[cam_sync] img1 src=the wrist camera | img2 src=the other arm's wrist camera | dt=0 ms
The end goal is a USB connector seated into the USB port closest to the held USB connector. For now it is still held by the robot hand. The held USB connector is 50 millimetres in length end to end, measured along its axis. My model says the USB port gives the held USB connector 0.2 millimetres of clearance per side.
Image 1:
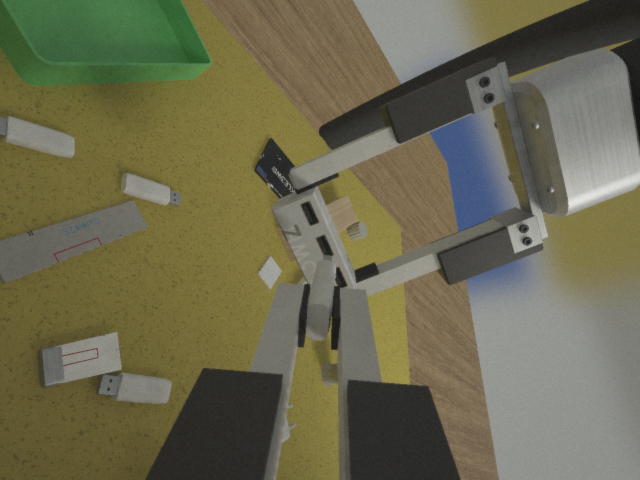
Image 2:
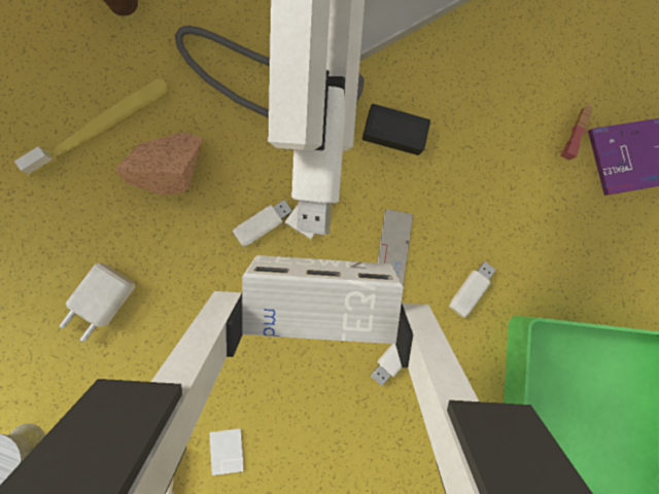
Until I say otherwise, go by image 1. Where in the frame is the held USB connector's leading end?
(327, 266)
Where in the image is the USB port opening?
(324, 246)
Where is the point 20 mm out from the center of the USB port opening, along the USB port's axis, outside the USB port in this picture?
(323, 260)
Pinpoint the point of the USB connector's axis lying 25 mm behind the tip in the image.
(323, 290)
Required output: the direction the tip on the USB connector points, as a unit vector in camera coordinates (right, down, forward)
[0.09, -0.35, 0.93]
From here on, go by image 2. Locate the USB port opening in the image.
(323, 273)
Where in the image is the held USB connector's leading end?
(313, 232)
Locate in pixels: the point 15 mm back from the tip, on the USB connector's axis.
(315, 192)
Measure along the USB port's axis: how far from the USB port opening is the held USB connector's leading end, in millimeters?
16.0 mm
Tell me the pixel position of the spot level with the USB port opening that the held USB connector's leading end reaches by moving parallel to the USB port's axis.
(311, 272)
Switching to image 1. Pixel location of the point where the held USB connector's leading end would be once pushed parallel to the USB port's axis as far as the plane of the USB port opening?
(327, 254)
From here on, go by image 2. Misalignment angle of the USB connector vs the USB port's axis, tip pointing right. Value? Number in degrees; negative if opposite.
-0.1
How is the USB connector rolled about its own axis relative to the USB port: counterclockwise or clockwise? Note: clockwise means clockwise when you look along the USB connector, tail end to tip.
clockwise
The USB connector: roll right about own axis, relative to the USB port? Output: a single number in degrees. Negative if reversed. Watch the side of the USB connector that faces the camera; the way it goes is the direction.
-27.2
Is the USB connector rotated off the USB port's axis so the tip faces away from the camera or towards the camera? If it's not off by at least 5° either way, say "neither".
neither
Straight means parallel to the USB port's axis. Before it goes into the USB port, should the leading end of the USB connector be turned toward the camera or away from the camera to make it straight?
away
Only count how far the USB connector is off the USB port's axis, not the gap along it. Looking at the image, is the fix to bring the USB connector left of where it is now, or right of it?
The fix is to bring it right.
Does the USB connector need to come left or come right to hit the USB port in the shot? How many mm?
Right, 4.8 mm
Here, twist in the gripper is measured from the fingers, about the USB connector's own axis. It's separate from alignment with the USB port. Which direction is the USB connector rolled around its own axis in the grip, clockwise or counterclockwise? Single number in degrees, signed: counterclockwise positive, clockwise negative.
0.0
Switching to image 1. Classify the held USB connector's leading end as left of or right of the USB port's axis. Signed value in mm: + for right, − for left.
1.9
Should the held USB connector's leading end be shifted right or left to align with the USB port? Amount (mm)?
1.9 mm left
